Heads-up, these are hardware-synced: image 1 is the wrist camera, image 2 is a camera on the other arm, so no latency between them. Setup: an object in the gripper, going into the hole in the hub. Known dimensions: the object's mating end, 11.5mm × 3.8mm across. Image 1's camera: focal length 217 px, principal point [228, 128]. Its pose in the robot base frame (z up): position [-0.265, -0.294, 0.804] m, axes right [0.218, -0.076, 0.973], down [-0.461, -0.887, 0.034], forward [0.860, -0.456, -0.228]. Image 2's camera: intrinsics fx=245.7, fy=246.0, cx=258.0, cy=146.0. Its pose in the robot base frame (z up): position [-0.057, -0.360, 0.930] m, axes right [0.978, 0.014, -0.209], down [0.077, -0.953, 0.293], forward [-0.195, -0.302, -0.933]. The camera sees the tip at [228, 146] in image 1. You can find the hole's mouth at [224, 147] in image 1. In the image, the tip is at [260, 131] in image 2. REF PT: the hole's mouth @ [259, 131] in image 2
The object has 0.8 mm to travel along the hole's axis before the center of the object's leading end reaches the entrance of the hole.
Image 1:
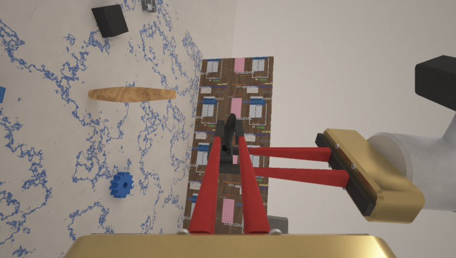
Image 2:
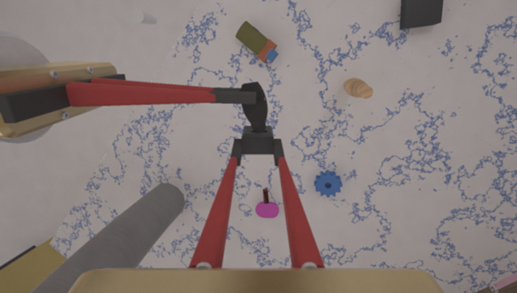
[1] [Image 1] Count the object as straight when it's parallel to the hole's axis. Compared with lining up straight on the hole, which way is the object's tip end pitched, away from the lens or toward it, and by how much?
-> Away from the lens, 12°
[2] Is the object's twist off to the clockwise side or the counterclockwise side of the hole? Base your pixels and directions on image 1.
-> clockwise
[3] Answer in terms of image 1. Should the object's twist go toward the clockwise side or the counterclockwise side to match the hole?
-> counterclockwise
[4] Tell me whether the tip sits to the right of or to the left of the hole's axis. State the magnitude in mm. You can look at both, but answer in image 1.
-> right, 3.3 mm
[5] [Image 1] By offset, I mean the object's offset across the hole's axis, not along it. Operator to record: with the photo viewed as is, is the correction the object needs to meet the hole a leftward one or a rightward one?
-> Leftward
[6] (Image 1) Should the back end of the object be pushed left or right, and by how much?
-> Left, 4°
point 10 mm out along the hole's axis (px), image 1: [224, 138]
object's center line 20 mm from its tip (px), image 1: [229, 130]
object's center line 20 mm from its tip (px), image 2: [254, 105]
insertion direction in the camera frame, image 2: [0.00, 0.93, 0.37]
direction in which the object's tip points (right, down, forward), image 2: [0.21, 0.88, 0.43]
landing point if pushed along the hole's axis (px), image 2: [260, 132]
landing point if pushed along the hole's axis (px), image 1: [228, 147]
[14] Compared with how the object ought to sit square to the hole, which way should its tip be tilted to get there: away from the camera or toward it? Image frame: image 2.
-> Toward it
